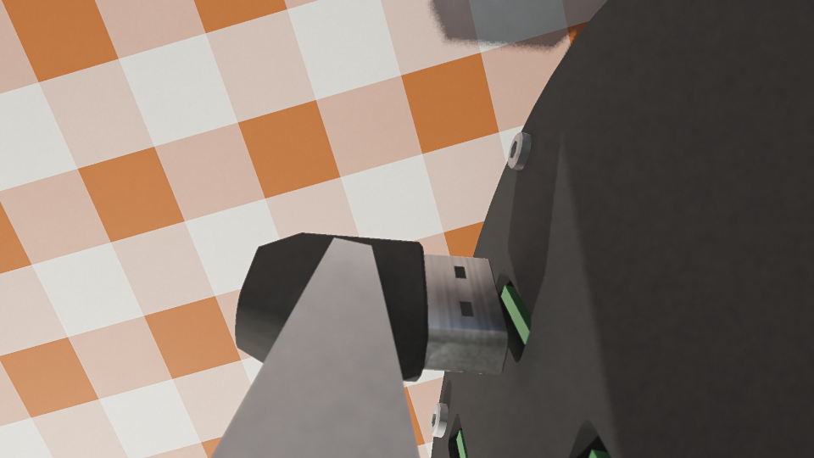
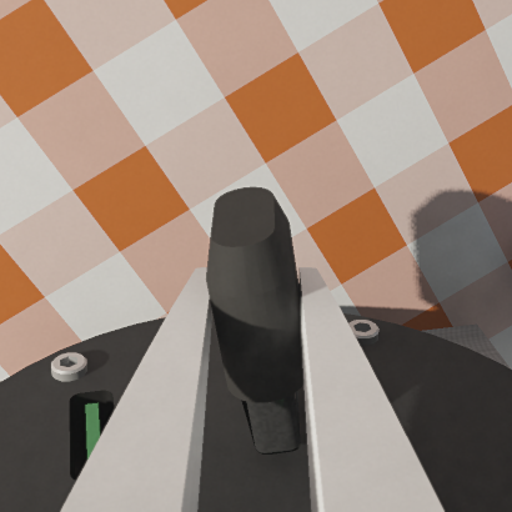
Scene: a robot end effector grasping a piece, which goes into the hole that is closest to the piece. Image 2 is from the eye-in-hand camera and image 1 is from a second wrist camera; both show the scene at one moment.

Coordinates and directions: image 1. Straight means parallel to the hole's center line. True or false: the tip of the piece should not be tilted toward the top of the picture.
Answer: True
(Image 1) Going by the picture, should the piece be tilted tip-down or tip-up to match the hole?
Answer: tip-down
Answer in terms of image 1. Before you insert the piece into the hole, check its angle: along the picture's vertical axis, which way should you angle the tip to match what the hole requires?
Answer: Down
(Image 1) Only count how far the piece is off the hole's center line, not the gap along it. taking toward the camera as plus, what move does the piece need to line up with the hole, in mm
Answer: -4.0 mm
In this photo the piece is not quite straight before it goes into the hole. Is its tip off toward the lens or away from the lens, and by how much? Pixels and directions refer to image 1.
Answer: Toward the lens, 4°
